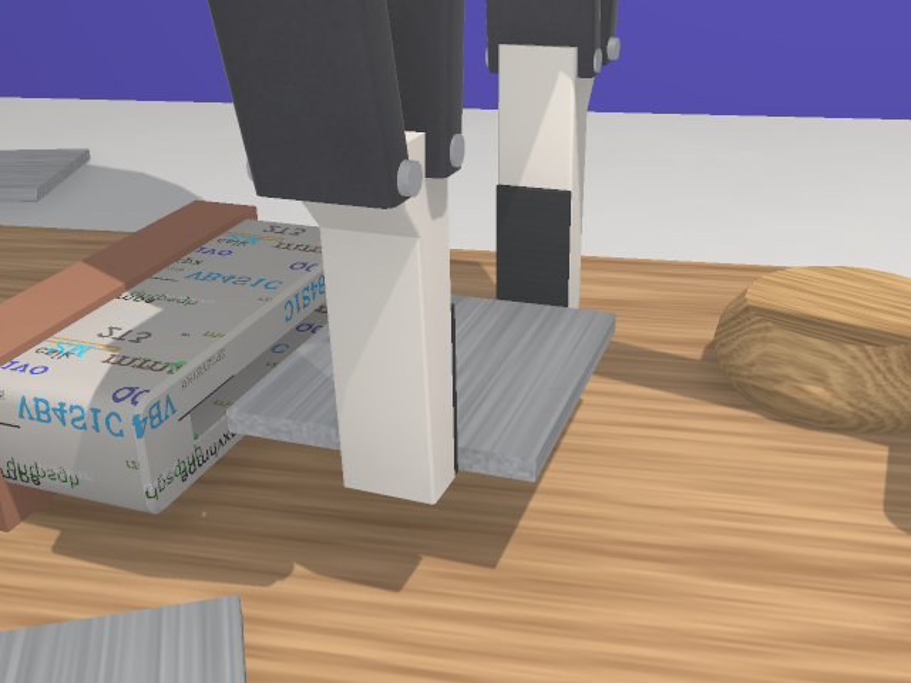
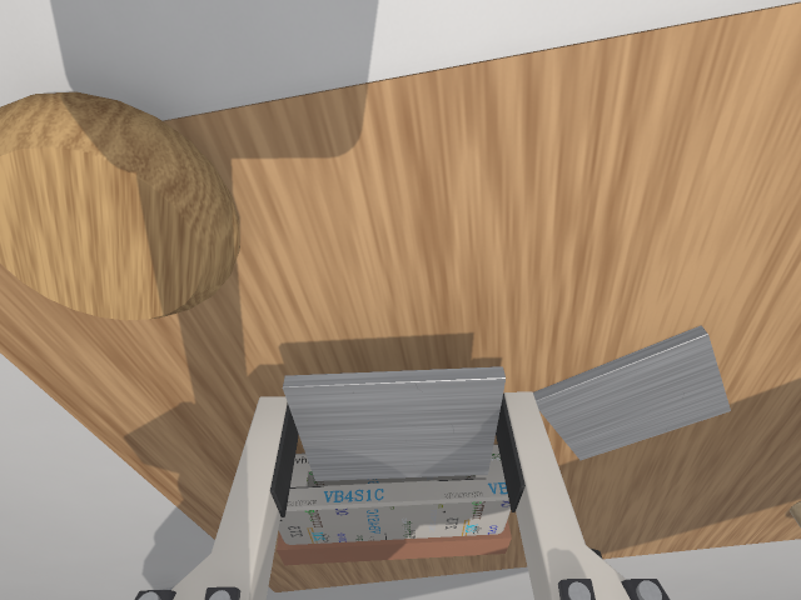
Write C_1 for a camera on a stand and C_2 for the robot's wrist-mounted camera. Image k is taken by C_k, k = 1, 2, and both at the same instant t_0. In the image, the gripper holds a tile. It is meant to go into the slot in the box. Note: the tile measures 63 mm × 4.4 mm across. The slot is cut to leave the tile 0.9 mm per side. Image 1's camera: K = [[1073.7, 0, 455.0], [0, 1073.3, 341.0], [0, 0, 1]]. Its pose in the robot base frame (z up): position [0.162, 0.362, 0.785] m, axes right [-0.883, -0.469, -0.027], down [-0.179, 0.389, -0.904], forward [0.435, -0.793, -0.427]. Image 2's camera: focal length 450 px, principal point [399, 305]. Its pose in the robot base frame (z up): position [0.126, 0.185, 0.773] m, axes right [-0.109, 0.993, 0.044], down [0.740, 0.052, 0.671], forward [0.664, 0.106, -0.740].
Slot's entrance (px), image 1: [280, 353]
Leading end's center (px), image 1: [307, 349]
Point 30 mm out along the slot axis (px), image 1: [414, 373]
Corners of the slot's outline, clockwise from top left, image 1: [191, 413], [348, 283], [350, 307], [195, 442]
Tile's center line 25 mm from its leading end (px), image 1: [423, 365]
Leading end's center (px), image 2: [401, 472]
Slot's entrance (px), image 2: [391, 474]
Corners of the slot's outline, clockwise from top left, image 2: [308, 471], [473, 463], [476, 477], [306, 486]
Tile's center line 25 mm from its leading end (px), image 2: [398, 435]
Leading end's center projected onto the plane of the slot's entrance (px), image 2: [401, 483]
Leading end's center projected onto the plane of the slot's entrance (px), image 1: [270, 344]
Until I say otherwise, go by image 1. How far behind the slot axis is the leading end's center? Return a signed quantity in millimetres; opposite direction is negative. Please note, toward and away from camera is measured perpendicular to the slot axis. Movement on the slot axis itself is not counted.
-5.1
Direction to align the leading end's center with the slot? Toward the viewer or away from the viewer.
Away
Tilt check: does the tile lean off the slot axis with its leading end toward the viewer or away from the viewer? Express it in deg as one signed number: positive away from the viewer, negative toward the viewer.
-1
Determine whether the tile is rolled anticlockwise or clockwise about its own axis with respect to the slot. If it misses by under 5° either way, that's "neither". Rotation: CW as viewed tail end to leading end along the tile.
neither
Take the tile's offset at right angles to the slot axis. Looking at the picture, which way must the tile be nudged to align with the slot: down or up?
Down
